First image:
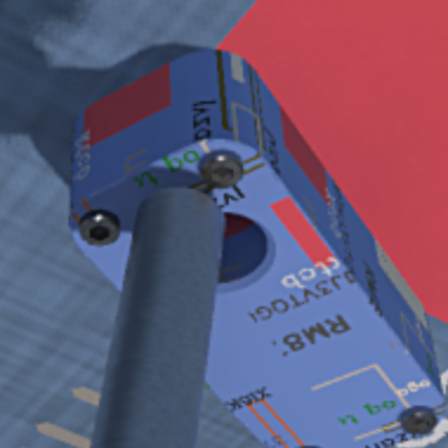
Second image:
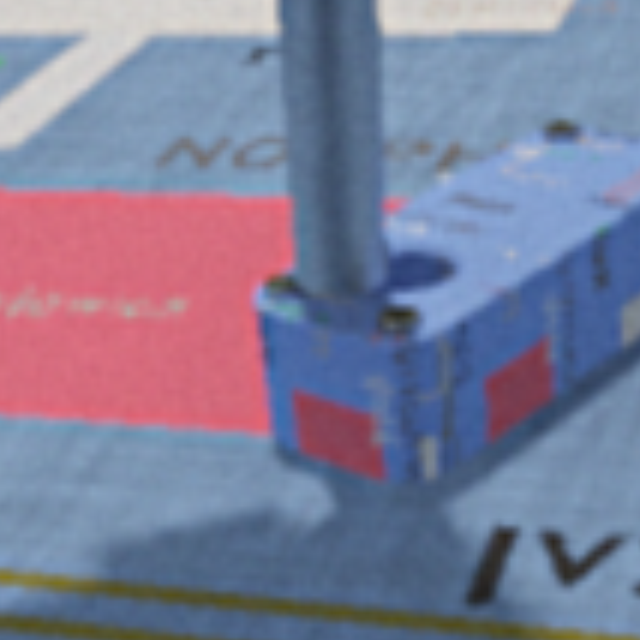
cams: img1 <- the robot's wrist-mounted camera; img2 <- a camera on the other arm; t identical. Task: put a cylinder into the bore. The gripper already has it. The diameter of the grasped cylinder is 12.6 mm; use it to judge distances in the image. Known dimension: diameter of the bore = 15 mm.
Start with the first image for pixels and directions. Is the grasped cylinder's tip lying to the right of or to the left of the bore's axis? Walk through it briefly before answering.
Tip at (180, 220), bore at (217, 253)
Gap along the axis ≈ 3.9 mm
Pushed straight in, it lands at (179, 202)
Its miss has a component of 34.6 px to the left
Scale that way ≈ 6.89 px/mm
Offset = 34.6 / 6.89 = 5.0 mm
Final answer: Left

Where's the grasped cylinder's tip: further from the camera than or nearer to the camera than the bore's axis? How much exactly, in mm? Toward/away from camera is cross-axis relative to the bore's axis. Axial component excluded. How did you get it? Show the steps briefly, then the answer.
The first image: tip at (180, 220), bore at (217, 253)
The second image: tip at (341, 272), bore at (402, 267)
Let g be the gap along the axis, d the offset away from the first image's camera, and s the offset to the right in the first image
s ≈ -5.0 mm
In the first image it looks -5.1 mm out along the axis: 0.7 g + 0.71 d + 0.01 s = -5.1
In the second image it looks -8.3 mm across the axis (right is positive): 0.93 d - 0.37 s = -8.3
Solving: g = 3.9 mm, d = -10.9 mm
Final answer: Nearer, 10.9 mm
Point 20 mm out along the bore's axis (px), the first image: (225, 355)
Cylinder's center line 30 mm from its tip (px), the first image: (153, 382)
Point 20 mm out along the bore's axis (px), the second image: (392, 128)
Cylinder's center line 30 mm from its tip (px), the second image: (330, 63)
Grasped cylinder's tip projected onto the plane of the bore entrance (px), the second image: (343, 298)

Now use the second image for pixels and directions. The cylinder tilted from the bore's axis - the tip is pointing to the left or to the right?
Left
